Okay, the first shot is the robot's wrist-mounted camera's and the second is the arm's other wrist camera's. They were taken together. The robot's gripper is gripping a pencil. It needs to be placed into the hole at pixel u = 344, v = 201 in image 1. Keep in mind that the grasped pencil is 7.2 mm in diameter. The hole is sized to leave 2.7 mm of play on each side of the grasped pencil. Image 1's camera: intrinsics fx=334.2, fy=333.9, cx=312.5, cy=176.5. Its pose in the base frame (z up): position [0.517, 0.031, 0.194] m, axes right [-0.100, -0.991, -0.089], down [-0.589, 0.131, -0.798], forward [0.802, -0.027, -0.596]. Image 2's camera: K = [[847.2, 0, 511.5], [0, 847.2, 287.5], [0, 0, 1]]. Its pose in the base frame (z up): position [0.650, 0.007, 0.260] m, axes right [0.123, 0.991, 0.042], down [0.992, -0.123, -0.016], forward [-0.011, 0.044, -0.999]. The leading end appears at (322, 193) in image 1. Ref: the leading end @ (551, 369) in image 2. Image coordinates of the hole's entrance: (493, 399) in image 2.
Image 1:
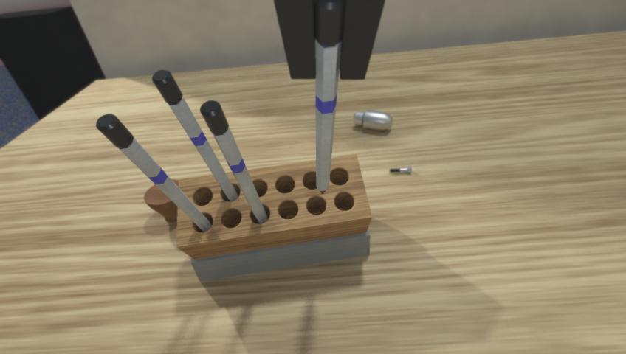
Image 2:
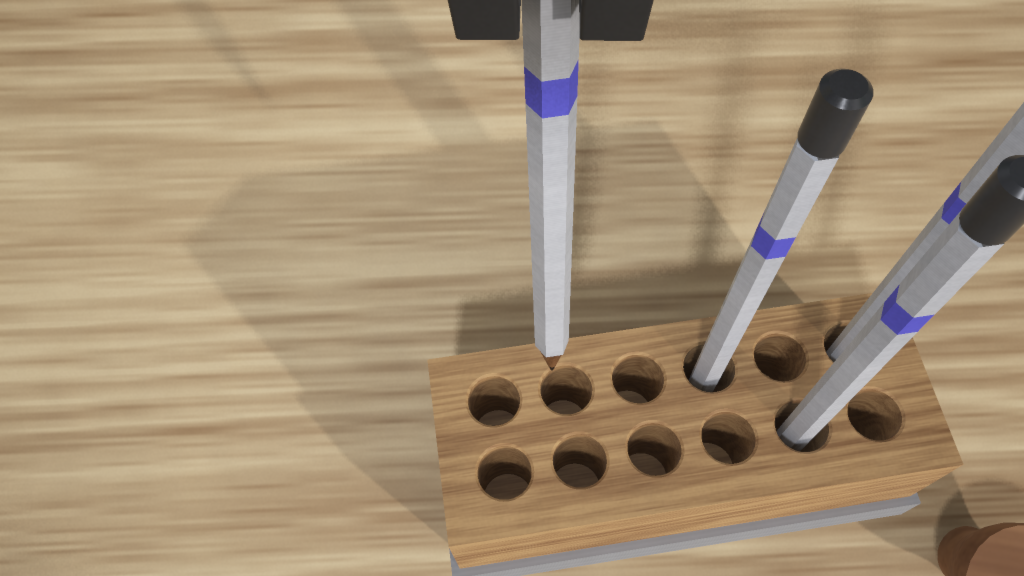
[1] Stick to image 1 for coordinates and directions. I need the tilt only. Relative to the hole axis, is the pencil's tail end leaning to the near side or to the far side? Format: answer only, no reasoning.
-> near side
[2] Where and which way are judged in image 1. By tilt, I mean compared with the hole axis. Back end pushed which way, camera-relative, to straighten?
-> Away from the camera.
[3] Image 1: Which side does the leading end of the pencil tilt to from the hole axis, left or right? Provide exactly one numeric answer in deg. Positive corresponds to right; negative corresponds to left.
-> -1
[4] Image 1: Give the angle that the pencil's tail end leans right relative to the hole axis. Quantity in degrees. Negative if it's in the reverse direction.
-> 1
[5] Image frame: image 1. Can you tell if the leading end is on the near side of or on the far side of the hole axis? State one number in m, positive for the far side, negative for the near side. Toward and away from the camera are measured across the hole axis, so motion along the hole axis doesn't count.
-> -0.003
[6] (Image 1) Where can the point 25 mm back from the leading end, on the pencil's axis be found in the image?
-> (323, 176)
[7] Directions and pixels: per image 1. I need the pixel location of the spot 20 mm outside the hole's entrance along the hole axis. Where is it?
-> (346, 187)
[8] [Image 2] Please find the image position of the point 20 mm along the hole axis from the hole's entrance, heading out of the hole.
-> (489, 369)
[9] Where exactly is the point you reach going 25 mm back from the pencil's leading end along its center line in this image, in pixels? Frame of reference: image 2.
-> (551, 315)
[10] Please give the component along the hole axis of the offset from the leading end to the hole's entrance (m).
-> 0.015
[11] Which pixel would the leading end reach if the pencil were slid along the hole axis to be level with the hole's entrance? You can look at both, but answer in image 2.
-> (550, 392)
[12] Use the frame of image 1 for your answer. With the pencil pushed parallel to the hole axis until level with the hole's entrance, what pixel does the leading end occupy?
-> (322, 204)
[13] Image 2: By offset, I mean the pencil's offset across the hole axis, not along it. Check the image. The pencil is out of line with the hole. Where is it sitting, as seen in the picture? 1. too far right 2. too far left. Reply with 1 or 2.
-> 1
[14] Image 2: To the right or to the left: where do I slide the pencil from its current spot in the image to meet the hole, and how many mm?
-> To the left, 14 mm
